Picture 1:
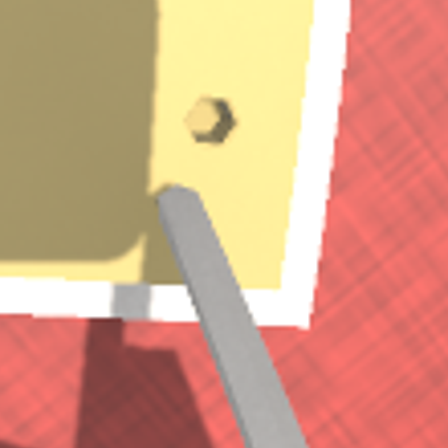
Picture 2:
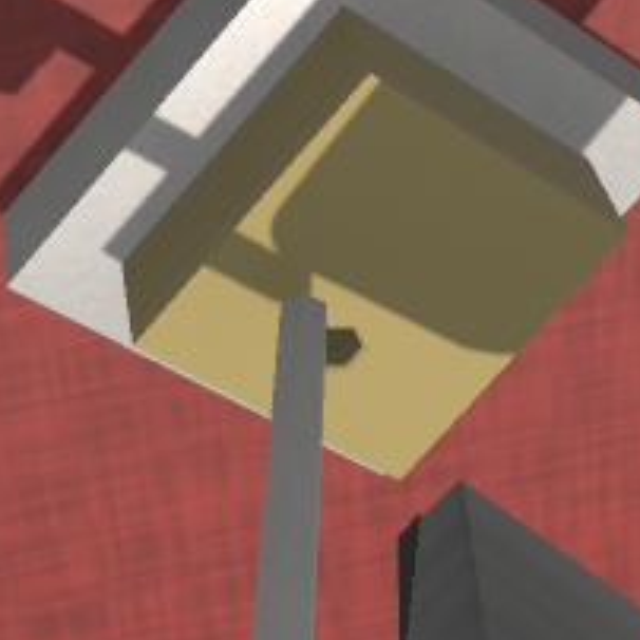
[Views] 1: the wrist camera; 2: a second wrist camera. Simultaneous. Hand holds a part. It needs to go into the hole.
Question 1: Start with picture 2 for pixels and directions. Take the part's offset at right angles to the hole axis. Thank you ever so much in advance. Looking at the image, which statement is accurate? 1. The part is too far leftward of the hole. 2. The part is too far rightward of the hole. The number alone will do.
1

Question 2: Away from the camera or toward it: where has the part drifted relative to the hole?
Toward it

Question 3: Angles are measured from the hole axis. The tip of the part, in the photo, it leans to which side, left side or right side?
right

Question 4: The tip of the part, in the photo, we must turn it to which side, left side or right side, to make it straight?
left

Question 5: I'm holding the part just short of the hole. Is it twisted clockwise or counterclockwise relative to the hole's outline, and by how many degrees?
Clockwise, 17.2 degrees.

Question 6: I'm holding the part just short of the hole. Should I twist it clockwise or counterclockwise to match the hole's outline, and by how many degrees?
Counterclockwise, 17.2 degrees.

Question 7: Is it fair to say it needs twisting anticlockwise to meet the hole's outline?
Yes

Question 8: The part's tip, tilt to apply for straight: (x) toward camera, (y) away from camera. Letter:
x

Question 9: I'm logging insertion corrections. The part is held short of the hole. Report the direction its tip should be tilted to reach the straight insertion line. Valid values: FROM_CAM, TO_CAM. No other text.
TO_CAM

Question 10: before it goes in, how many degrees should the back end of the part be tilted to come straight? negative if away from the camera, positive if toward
-10.1°
